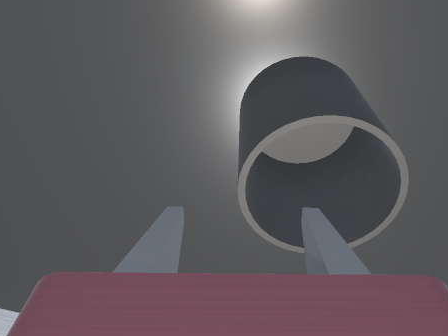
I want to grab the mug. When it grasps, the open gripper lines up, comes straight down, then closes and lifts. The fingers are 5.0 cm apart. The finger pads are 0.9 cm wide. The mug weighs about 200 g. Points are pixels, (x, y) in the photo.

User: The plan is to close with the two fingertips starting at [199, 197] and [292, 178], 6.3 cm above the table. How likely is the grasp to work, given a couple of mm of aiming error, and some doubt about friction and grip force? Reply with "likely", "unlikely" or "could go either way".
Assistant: likely
